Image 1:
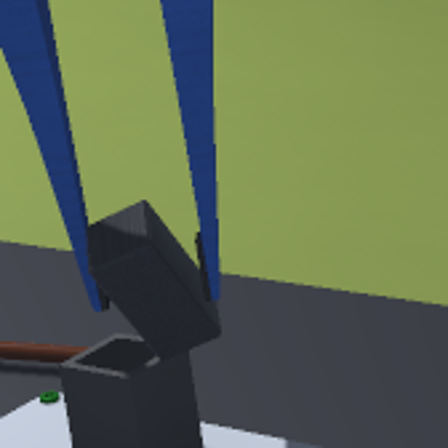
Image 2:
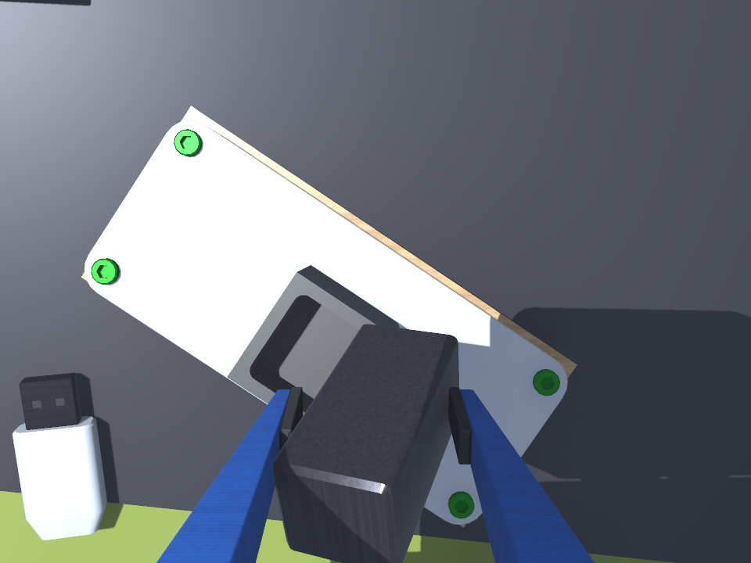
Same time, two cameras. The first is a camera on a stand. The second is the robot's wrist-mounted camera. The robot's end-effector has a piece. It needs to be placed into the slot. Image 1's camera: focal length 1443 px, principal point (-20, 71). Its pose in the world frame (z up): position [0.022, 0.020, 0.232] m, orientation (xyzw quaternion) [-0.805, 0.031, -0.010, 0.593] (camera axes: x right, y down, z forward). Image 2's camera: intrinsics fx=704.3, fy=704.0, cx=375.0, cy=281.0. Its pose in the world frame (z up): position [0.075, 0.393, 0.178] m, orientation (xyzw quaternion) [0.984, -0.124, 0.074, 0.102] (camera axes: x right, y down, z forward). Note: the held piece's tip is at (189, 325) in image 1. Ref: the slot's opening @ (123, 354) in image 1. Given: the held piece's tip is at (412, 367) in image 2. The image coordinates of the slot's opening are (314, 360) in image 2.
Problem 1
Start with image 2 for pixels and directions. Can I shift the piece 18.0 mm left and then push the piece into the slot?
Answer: No. Swing the piece's back end 20° right and 26° toward the top of the picture, pivoting on its leading end. Turn it 34° clockwise, as seen from its back end. Then make that move, and push it straight in.
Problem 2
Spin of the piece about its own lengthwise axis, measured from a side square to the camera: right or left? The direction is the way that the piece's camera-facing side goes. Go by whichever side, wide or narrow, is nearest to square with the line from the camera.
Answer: Left
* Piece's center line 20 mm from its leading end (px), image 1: (150, 277)
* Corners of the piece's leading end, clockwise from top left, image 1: (159, 315), (213, 291), (220, 336), (164, 360)
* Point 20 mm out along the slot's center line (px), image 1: (111, 281)
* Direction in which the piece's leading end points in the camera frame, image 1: [0.55, 0.69, 0.47]
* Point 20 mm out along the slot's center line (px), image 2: (303, 382)
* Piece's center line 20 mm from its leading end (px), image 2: (374, 442)
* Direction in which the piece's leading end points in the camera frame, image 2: [0.34, -0.49, 0.80]
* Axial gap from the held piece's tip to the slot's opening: 6.2 mm
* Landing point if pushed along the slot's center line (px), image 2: (410, 361)
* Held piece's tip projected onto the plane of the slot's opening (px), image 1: (192, 348)
